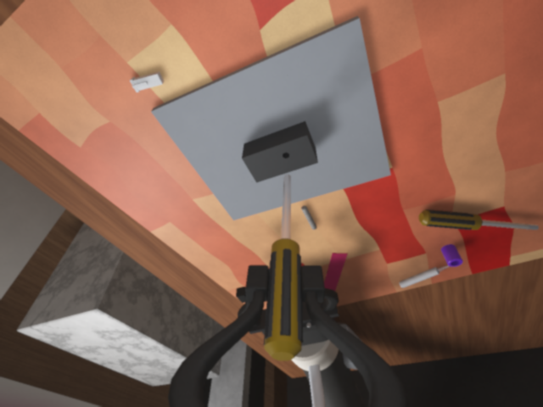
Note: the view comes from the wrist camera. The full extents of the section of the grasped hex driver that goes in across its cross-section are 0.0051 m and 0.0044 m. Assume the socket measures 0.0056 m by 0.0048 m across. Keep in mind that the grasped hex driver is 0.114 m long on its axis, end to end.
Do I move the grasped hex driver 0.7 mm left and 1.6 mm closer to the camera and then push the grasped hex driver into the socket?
Not yet. Roll the grasped hex driver 7° counterclockwise, as seen from its tail end. Then make that move, and guide it straight in.
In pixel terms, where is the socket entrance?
[285, 155]
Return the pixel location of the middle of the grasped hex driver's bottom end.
[287, 176]
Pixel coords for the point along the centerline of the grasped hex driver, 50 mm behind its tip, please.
[285, 232]
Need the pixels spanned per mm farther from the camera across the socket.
1.2
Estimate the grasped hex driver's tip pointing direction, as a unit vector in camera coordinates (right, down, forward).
[0.06, -0.67, 0.74]
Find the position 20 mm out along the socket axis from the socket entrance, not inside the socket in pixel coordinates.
[286, 172]
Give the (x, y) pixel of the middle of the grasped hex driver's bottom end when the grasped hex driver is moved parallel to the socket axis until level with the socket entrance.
[286, 157]
